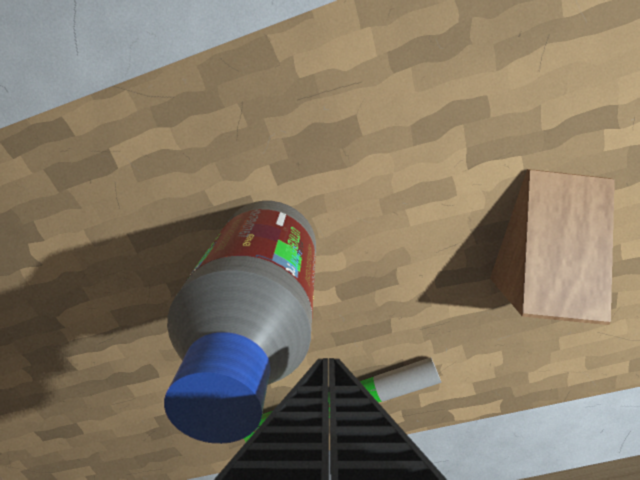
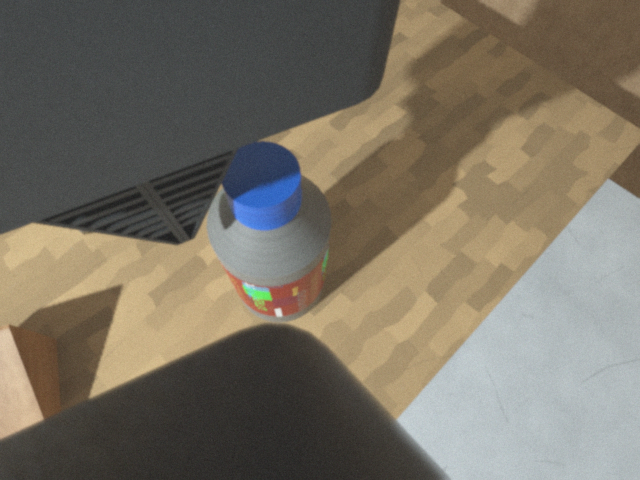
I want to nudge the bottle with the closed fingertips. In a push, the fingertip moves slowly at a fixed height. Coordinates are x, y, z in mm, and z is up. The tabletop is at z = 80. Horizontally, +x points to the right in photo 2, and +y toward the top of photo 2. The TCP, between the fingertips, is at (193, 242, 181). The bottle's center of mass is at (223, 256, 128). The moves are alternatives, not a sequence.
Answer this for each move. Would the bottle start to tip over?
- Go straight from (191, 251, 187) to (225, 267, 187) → Yes.
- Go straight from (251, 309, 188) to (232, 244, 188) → Yes.
